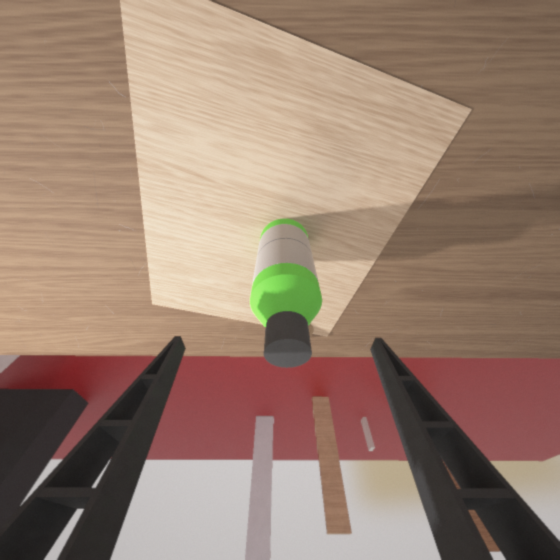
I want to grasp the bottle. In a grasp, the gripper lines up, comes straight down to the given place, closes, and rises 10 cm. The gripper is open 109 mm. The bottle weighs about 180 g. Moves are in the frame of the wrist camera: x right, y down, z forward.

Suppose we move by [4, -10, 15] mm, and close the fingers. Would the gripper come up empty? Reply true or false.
false
